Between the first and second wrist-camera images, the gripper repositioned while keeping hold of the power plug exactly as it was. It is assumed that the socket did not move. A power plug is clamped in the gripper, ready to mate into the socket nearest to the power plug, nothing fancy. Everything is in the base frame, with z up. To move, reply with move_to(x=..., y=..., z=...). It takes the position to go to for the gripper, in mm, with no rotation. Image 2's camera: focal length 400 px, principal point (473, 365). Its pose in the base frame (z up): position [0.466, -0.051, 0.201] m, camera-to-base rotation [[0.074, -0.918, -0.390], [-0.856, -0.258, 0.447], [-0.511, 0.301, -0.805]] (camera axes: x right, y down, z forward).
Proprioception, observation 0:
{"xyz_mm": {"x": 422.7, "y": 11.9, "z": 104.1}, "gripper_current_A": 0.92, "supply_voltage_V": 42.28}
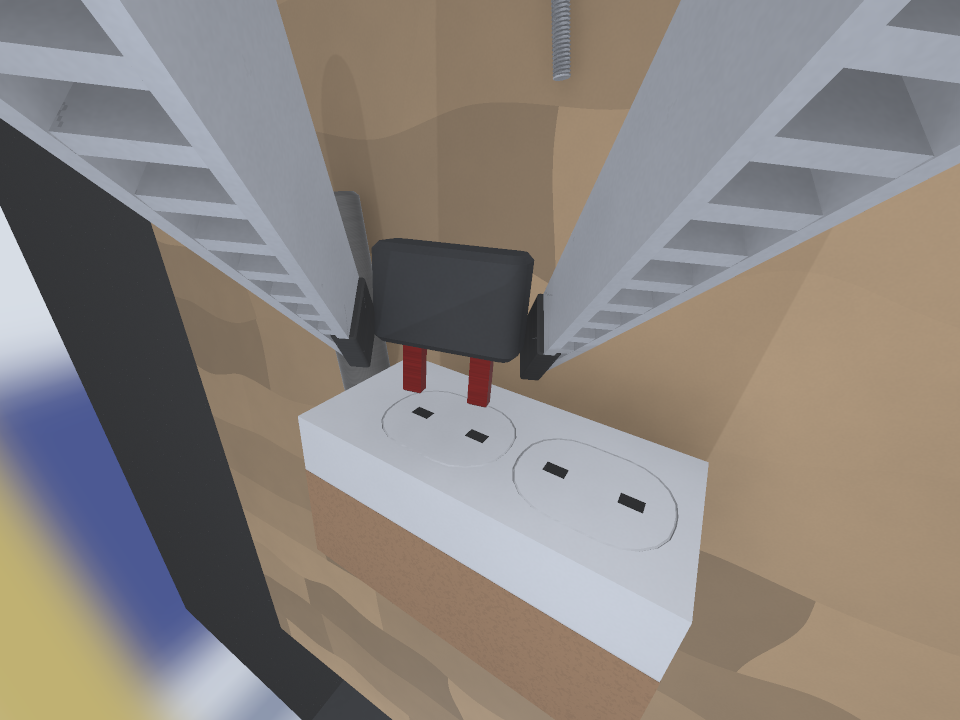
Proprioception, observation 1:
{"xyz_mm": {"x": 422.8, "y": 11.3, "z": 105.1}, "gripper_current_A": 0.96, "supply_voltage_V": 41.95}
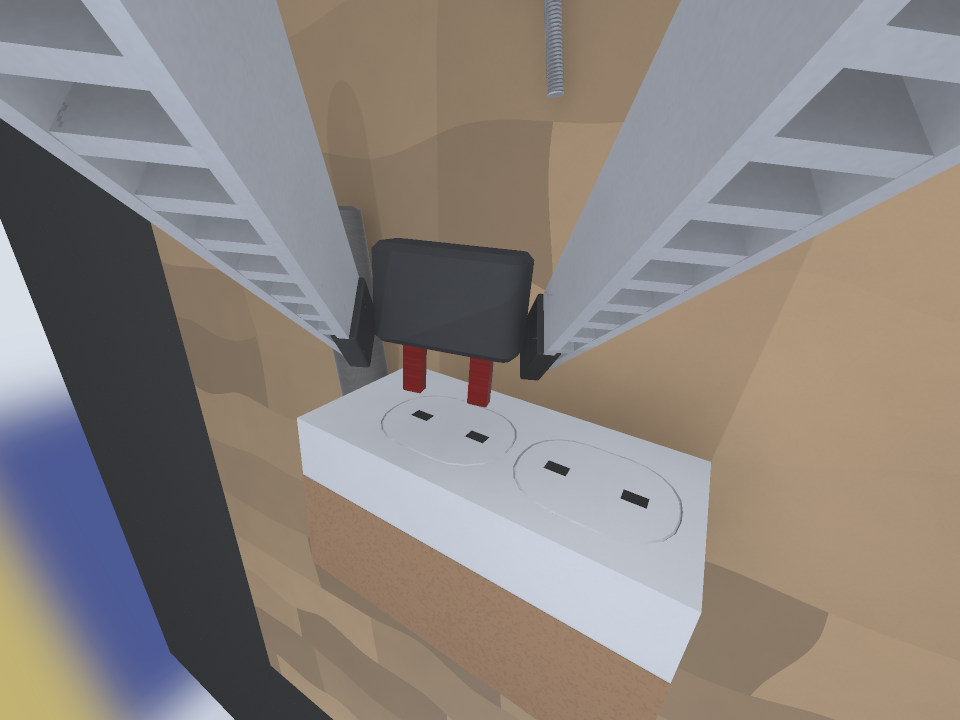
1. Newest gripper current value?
0.96 A
